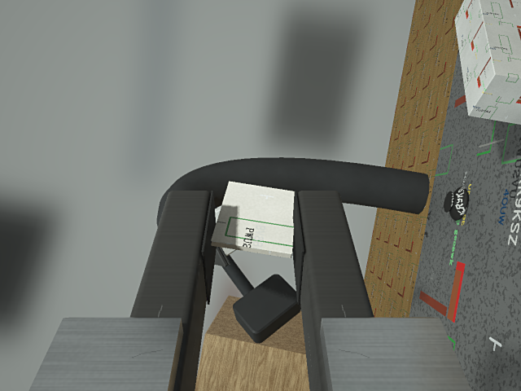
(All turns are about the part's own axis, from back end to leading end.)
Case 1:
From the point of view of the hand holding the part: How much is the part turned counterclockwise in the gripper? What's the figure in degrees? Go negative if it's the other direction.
-6

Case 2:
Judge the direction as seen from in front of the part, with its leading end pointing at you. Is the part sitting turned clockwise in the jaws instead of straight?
No
